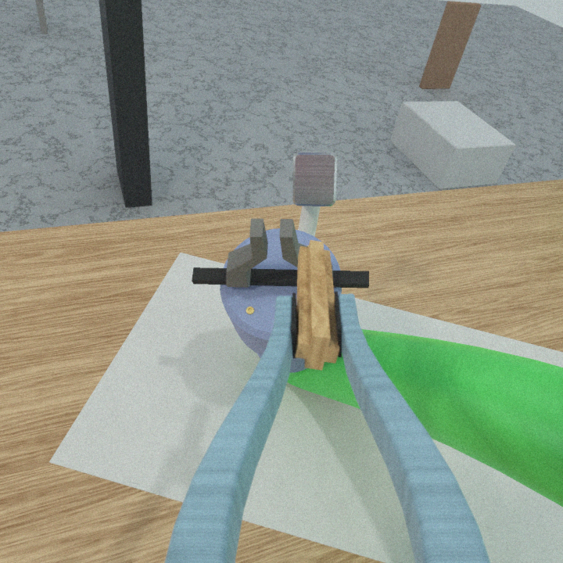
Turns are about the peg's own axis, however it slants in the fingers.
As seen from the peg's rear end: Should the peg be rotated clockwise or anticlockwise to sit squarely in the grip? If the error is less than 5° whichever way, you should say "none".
anticlockwise
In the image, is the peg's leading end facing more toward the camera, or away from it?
away
